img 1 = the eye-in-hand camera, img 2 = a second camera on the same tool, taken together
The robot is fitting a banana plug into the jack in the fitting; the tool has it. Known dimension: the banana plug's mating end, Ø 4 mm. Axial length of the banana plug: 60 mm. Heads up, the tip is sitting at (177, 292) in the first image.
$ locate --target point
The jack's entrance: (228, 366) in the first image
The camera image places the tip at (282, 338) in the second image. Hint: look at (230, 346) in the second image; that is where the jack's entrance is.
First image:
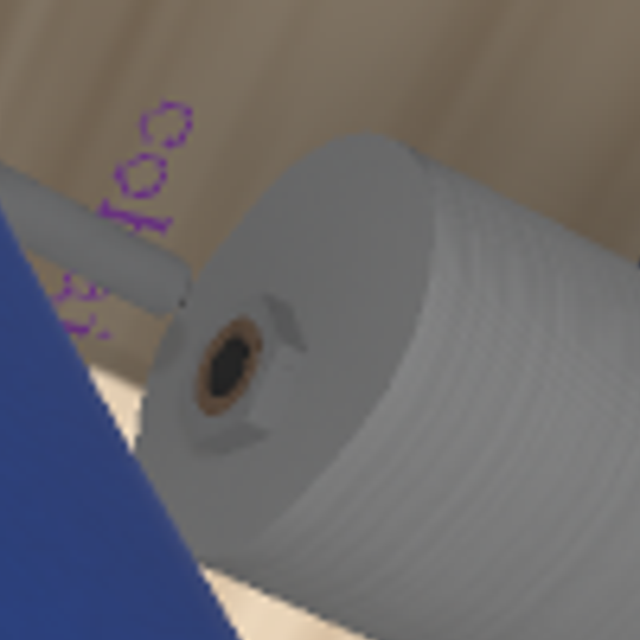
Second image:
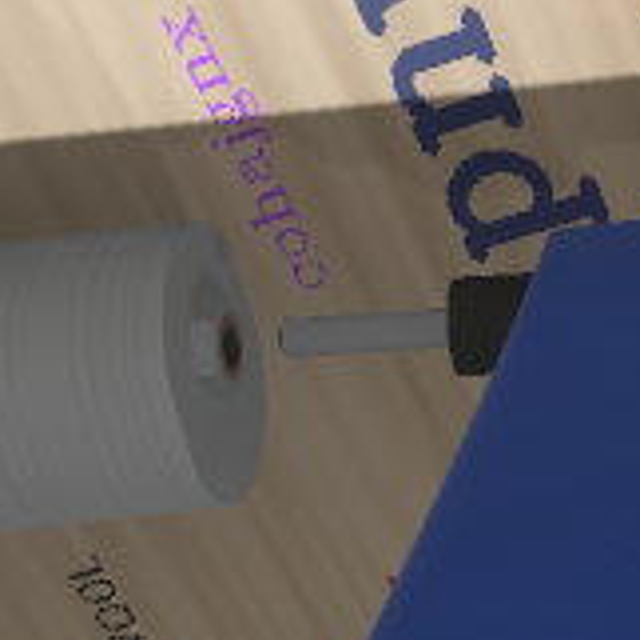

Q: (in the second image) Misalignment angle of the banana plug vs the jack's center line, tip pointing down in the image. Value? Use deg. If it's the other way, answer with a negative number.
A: -2
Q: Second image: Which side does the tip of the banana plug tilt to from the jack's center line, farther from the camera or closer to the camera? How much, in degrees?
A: Closer, 1 degree
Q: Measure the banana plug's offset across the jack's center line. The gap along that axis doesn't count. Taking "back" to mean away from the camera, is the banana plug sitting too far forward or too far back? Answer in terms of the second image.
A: too far back
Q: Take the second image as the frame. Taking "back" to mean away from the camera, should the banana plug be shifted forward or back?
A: forward
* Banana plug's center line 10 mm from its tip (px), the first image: (49, 224)
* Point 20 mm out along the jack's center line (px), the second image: (426, 324)
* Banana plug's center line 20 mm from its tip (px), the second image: (476, 325)
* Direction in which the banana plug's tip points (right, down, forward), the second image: [-1.00, 0.07, 0.04]
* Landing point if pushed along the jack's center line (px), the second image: (242, 342)
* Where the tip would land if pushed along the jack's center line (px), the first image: (232, 318)
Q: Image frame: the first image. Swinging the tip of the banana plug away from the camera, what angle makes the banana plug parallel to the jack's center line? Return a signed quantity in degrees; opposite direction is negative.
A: -2
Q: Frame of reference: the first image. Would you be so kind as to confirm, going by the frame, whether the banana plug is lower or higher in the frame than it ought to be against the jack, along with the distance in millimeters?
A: Higher, 2.8 mm
